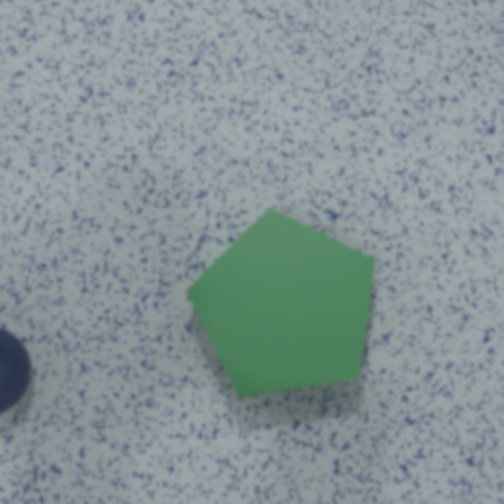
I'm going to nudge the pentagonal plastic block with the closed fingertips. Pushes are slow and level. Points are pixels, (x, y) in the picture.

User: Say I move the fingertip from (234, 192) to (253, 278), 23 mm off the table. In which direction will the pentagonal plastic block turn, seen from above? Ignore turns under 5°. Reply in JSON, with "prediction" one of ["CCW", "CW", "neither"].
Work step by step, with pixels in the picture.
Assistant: In the picture, it goes mostly down.
The center of mass is at (286, 309).
The push's line passes left of the center of mass.
Pushing down, left of the center of mass, turns it counterclockwise.
Answer: {"prediction": "CCW"}
